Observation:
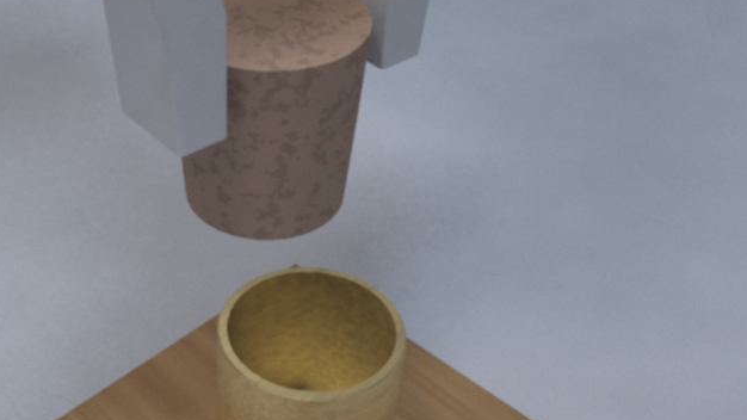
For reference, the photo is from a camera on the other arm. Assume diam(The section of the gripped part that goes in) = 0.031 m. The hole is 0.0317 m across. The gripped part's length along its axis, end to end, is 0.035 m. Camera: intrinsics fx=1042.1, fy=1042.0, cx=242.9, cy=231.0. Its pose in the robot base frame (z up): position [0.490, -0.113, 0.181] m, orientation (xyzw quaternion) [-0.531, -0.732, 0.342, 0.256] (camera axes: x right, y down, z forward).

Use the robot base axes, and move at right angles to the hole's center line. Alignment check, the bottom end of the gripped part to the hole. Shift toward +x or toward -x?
+x

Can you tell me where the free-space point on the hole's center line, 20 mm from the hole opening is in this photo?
[317, 246]

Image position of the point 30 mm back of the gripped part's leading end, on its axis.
[268, 42]

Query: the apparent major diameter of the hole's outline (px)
170 px

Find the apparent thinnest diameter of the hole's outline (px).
119 px

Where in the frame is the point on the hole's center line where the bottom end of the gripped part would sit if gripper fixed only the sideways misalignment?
[318, 229]

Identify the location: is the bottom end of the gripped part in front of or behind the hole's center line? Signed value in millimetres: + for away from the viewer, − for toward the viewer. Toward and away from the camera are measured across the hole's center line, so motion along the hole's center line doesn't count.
11

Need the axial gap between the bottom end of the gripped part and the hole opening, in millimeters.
24 mm

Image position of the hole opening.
[311, 328]

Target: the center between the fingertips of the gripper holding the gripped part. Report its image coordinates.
[276, 80]

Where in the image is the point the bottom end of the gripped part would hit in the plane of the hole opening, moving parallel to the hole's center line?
[261, 286]

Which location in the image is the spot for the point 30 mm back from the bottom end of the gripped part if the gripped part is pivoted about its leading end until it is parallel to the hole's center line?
[269, 41]

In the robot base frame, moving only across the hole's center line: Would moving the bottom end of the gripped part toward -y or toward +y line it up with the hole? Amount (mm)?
+y, 12 mm

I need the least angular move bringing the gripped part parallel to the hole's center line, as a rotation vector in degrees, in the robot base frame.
[0, 0, 0]

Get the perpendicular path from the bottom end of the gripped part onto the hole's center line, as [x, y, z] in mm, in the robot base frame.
[8.2, 12.2, 0.0]

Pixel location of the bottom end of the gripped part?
[264, 189]

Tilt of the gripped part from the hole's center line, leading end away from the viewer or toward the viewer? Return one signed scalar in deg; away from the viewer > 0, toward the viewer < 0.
0

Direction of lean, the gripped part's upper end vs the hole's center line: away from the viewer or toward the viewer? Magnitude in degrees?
0°

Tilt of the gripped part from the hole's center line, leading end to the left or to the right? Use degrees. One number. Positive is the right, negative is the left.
0

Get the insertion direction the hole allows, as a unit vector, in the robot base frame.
[0.00, 0.00, -1.00]

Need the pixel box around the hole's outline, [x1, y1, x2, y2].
[227, 272, 396, 391]

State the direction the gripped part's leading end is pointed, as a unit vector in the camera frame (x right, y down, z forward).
[-0.01, 0.77, 0.64]
